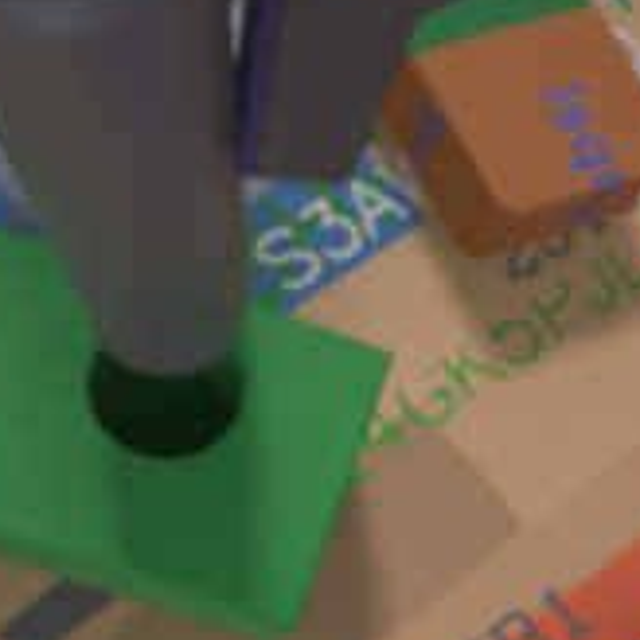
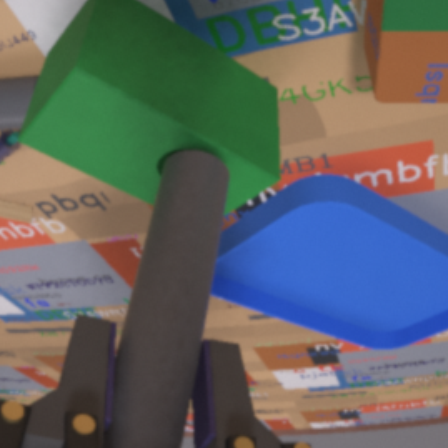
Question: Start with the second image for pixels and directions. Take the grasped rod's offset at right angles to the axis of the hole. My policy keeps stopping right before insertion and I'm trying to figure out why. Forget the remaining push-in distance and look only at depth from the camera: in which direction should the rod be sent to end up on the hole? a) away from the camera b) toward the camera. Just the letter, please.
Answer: a
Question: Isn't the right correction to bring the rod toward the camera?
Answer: No
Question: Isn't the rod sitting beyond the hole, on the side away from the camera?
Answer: No
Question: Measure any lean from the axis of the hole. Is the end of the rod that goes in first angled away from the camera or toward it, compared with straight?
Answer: away
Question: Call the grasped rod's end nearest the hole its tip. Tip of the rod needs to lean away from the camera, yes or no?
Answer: No
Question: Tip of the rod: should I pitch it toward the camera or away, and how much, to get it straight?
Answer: Toward, 2°
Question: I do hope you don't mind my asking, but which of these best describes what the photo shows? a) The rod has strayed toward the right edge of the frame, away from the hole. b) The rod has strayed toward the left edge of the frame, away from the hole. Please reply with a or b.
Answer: a
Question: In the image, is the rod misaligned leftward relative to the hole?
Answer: No
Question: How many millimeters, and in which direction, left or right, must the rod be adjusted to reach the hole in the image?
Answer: 3.0 mm, left
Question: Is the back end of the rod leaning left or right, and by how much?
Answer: Left, 5°
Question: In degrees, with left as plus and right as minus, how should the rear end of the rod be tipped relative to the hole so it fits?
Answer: -5°
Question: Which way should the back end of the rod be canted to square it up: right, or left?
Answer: It should be canted right.
